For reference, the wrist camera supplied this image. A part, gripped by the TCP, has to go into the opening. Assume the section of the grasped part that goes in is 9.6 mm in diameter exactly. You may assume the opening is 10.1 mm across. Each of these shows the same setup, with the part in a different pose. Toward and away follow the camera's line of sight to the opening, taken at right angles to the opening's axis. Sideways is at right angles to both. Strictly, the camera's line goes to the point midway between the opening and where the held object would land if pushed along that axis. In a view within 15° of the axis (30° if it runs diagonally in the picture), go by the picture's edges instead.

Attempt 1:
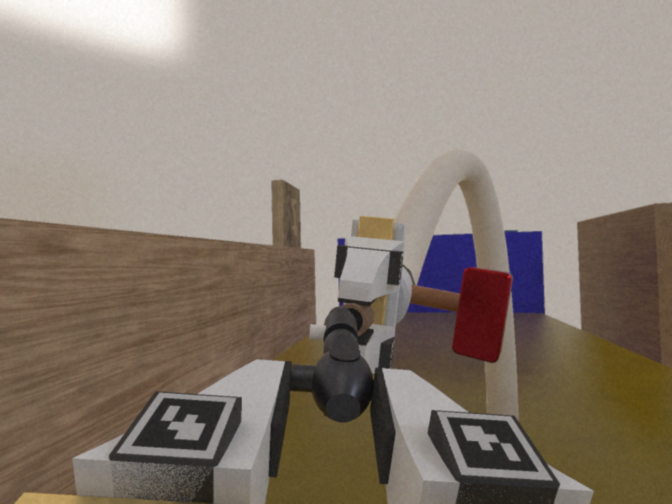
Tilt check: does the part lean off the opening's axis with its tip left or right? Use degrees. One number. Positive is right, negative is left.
-12

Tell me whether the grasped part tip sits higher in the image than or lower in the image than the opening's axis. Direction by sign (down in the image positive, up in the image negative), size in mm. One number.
-2.7

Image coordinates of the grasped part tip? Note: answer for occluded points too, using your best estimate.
(340, 316)

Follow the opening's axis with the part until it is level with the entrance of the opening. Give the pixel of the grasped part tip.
(345, 314)

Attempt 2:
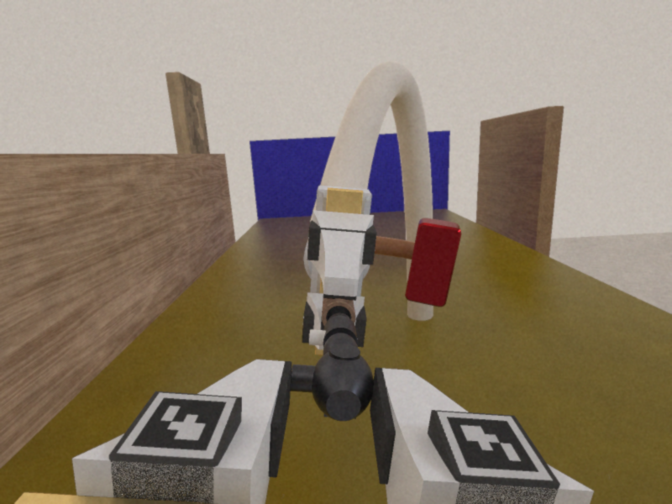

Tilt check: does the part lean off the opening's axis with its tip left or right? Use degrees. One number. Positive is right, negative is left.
0

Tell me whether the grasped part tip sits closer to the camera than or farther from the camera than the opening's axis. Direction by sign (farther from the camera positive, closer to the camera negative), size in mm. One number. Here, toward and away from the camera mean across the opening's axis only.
-1.4

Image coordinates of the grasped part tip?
(339, 323)

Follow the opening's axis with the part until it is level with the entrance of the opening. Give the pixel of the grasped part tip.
(339, 314)

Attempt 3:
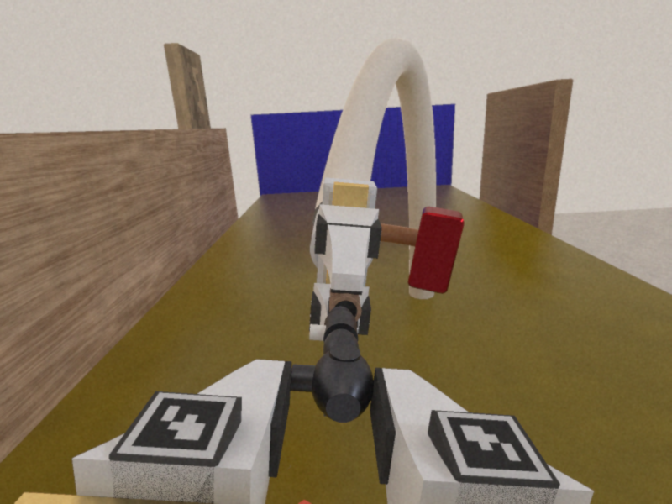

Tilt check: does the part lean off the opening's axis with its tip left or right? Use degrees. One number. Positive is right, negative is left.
0

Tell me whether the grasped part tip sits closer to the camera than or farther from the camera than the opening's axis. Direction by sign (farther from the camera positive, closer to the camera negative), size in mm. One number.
-6.3

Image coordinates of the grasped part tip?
(340, 316)

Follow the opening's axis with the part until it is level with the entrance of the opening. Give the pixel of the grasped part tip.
(339, 298)

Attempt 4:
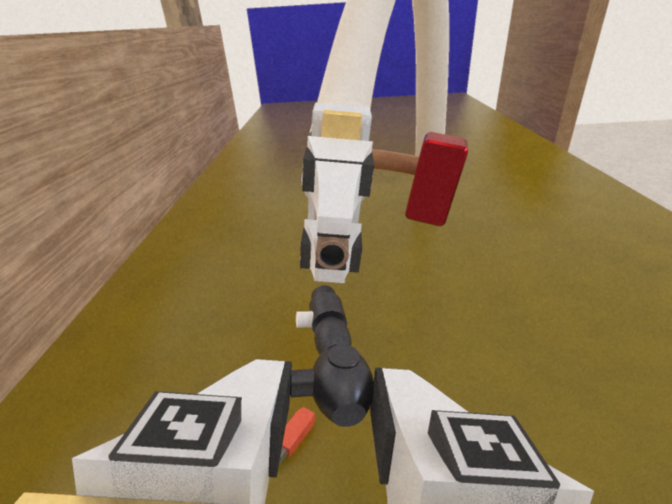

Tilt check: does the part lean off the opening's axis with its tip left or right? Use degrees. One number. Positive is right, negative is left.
-10

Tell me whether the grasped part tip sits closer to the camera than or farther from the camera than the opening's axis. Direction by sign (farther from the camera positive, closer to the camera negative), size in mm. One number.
4.0

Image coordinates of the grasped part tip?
(323, 295)

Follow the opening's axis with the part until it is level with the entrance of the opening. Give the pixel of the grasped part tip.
(325, 263)

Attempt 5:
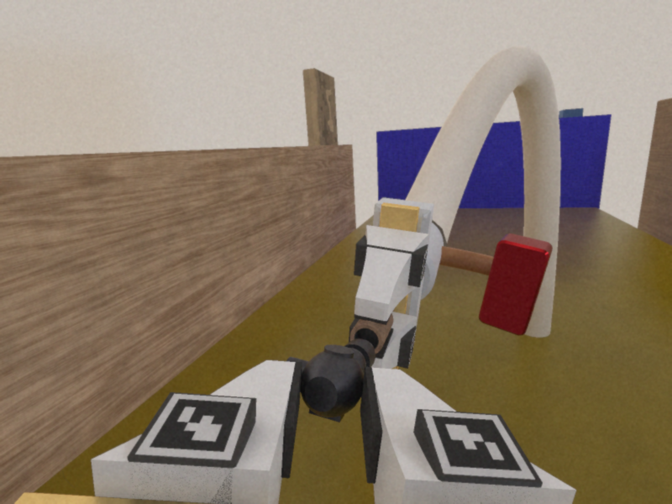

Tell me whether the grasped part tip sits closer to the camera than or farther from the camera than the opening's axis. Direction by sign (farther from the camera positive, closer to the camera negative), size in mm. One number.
-0.9

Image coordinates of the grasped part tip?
(363, 351)

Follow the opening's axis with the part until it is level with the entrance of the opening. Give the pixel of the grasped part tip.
(369, 339)

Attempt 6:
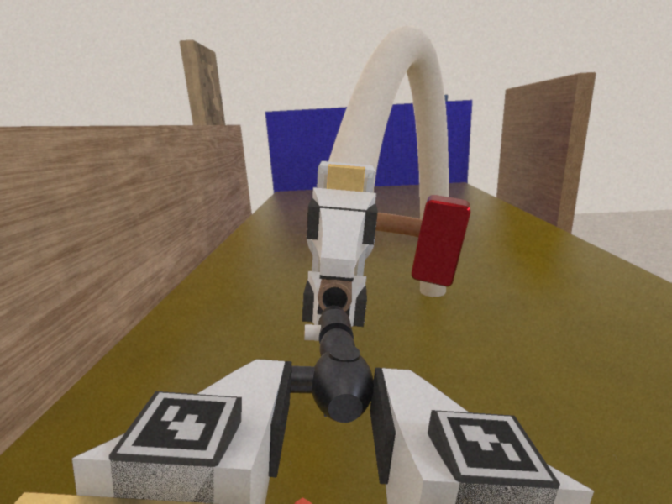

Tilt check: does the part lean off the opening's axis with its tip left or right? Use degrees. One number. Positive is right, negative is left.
-6

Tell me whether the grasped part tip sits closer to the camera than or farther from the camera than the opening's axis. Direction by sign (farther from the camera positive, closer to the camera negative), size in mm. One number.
3.0

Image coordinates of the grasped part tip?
(333, 315)

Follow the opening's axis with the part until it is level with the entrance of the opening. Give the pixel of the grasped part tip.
(334, 305)

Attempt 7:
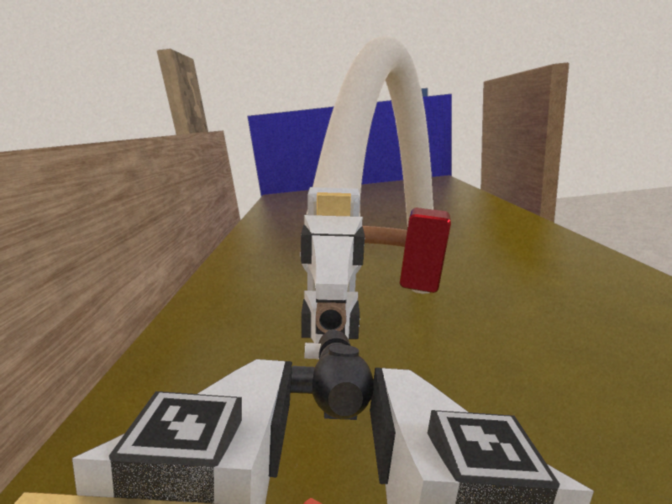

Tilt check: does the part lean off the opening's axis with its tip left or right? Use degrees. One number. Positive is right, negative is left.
-3

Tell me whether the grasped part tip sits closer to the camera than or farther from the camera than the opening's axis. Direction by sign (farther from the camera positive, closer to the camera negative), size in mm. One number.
-2.8

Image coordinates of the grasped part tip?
(333, 341)

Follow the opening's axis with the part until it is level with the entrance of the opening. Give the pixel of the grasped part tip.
(333, 314)

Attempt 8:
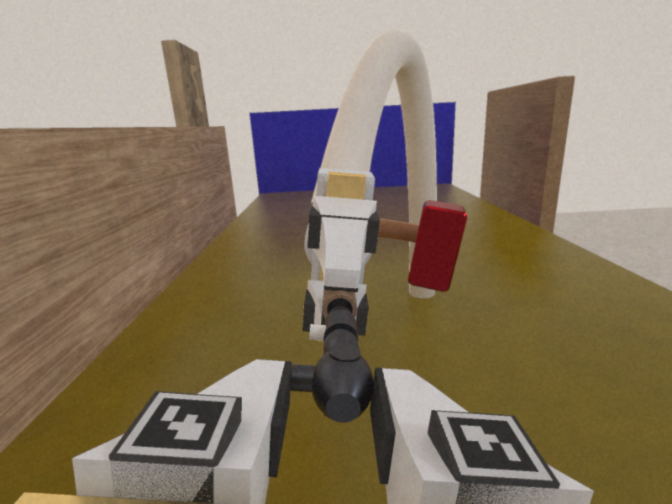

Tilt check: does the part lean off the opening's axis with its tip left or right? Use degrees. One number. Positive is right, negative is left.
0

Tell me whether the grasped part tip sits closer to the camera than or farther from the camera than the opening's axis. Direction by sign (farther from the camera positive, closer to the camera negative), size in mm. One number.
0.0

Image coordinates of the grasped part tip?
(340, 316)

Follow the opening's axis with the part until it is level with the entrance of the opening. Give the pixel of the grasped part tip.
(339, 310)
